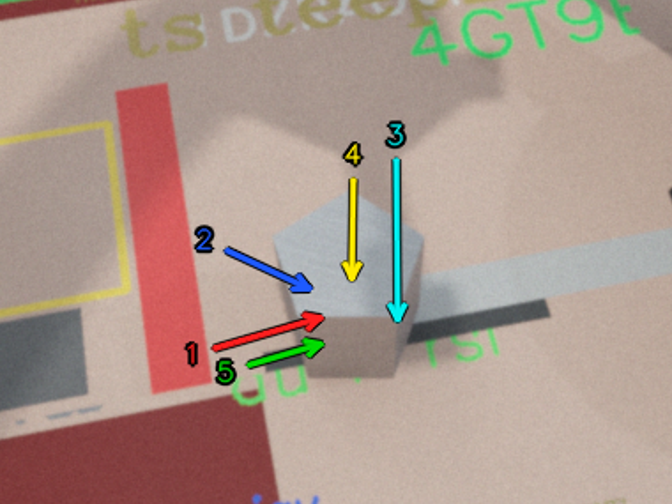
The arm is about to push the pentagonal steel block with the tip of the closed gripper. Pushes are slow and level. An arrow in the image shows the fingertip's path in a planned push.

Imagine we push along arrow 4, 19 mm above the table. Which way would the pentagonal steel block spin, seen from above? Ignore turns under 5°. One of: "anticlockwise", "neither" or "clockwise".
neither
